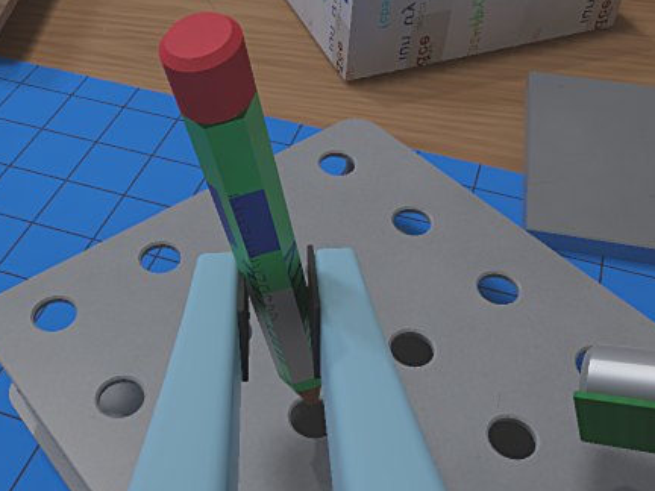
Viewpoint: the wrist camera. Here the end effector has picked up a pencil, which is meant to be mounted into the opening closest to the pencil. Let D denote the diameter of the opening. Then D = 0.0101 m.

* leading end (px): (314, 407)
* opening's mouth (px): (313, 416)
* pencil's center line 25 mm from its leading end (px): (296, 349)
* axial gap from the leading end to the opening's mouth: 3.4 mm
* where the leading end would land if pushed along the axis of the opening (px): (313, 415)
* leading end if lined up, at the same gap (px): (314, 408)
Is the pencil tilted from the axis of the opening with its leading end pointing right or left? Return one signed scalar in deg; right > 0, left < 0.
10
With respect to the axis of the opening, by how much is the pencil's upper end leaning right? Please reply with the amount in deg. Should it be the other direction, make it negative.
-10
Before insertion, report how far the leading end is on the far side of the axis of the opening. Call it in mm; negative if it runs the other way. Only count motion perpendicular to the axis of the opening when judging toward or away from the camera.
0.2
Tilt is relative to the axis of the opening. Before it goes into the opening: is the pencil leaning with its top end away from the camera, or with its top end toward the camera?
toward
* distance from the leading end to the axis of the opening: 0.2 mm
